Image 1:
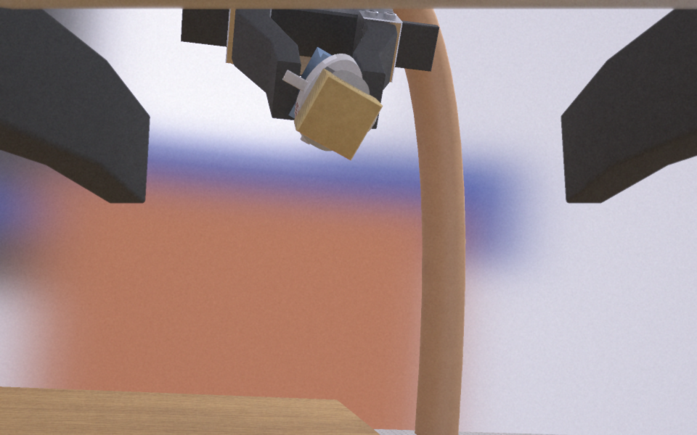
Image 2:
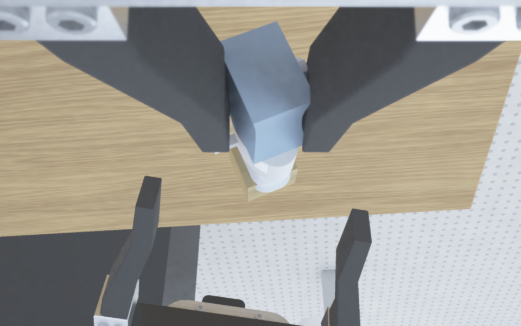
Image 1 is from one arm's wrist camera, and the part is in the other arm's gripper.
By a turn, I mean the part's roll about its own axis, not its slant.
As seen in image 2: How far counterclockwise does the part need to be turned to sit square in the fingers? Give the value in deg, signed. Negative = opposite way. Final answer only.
-23
